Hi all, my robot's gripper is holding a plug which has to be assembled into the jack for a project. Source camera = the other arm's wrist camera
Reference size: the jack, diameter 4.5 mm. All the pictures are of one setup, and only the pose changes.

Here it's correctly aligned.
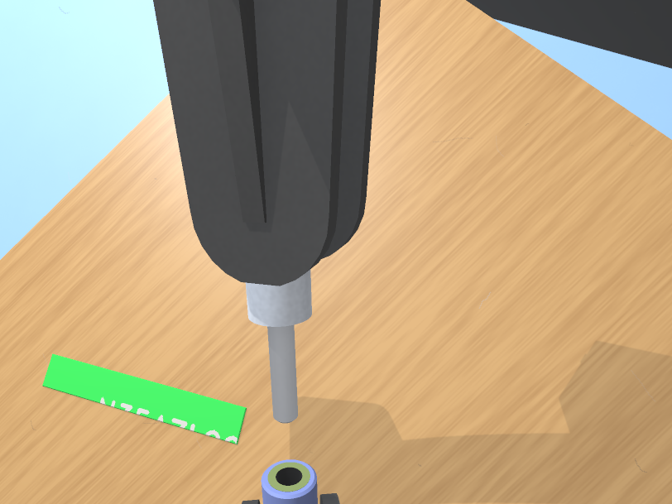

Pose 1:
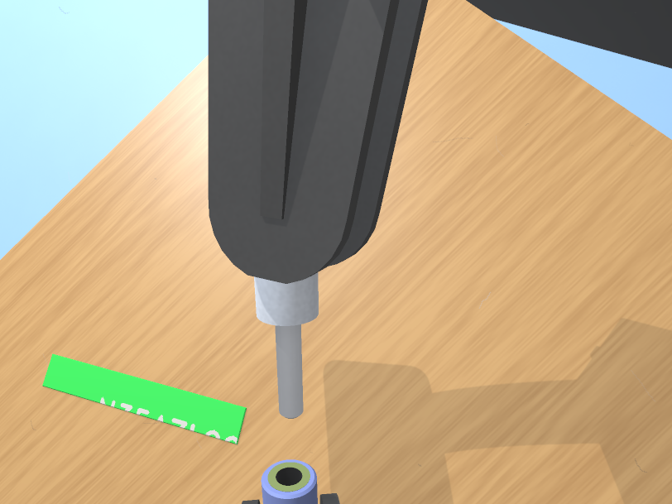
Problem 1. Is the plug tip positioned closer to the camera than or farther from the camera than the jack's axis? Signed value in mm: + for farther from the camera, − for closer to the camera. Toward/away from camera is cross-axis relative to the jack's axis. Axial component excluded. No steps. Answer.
2.0
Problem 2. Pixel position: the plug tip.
(291, 413)
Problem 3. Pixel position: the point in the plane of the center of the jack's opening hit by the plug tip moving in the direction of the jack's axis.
(294, 468)

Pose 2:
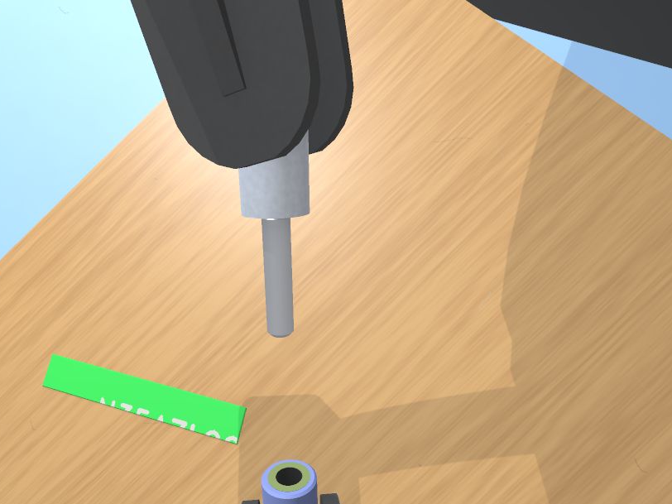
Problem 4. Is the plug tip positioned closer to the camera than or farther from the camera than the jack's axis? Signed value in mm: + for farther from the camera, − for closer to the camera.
0.0
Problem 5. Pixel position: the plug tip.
(280, 334)
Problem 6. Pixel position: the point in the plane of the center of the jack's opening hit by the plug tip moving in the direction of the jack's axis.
(288, 476)

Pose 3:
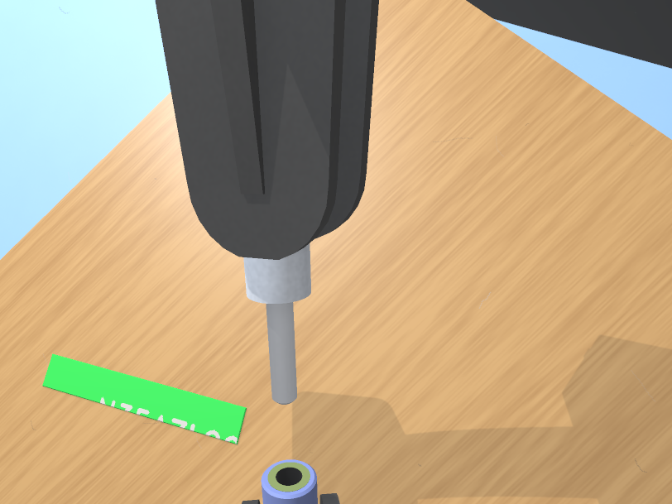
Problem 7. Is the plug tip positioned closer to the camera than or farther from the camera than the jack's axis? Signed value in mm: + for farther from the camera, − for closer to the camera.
0.1
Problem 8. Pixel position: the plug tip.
(284, 399)
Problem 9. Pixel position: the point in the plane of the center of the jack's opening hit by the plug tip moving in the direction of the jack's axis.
(289, 476)
